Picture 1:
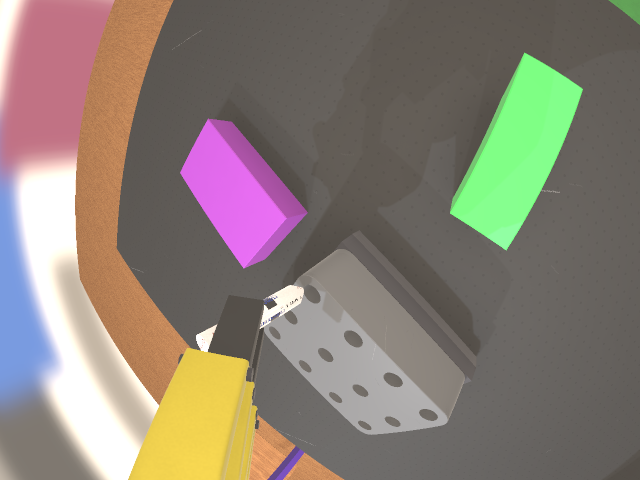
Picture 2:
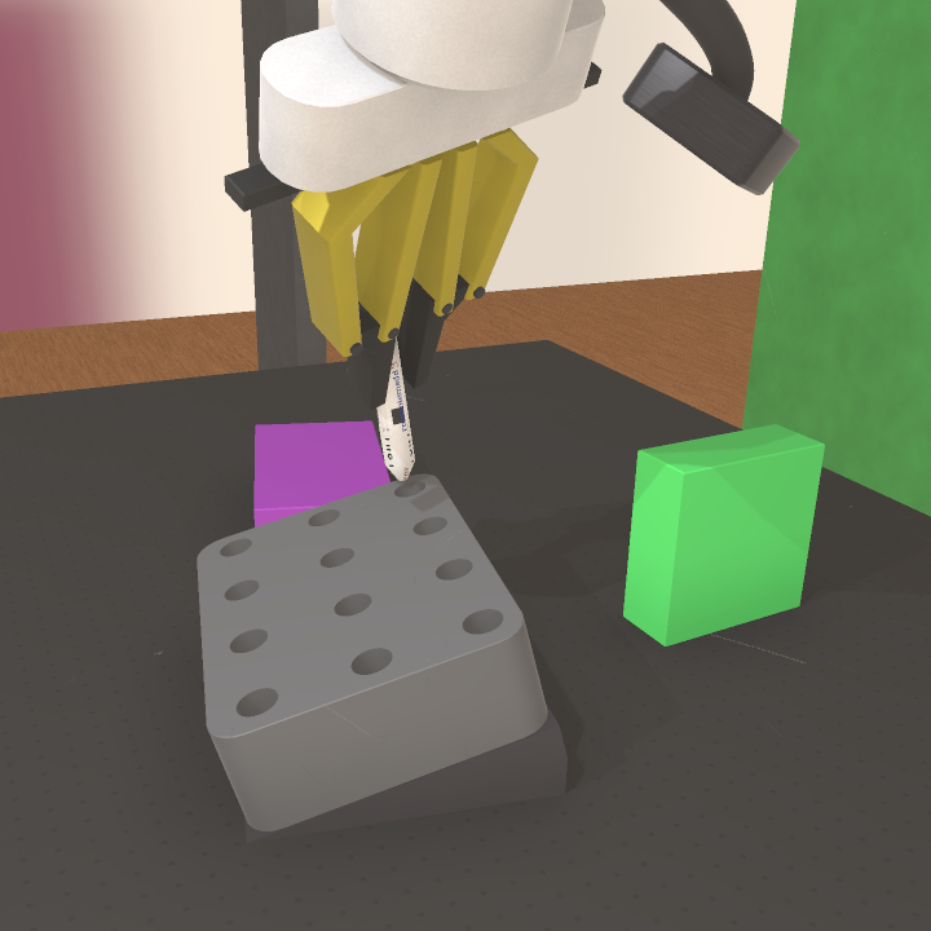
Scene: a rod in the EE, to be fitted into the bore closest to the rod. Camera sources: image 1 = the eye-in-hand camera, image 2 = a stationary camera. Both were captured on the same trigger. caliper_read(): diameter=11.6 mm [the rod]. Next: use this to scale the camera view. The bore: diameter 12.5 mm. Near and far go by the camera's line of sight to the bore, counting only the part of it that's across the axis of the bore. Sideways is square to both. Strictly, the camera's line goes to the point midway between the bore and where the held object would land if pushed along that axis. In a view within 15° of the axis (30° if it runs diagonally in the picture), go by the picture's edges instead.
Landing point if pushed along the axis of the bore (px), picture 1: (304, 287)
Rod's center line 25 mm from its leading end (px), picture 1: (270, 308)
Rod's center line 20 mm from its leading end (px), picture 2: (395, 430)

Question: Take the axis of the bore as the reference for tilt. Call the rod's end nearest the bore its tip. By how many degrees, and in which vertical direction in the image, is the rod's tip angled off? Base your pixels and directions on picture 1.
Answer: 4° down

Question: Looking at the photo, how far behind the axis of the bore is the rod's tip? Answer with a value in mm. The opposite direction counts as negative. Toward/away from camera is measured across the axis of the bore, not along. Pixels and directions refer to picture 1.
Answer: +1.6
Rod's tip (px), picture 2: (402, 479)
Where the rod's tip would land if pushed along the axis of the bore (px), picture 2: (404, 484)
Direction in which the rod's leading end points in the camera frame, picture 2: [0.13, 0.94, 0.33]
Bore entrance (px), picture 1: (311, 294)

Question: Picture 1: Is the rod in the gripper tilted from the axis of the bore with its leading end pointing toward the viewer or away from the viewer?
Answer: Away

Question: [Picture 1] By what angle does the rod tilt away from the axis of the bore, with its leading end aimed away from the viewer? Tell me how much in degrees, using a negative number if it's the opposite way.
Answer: +7
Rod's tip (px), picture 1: (301, 290)
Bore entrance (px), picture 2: (409, 489)
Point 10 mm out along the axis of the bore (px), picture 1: (300, 303)
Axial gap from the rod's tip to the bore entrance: 2.5 mm
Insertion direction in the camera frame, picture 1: [0.62, -0.37, 0.69]
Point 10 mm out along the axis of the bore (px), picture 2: (403, 466)

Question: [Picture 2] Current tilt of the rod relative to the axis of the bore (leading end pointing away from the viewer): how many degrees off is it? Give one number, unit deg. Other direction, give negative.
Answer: -4
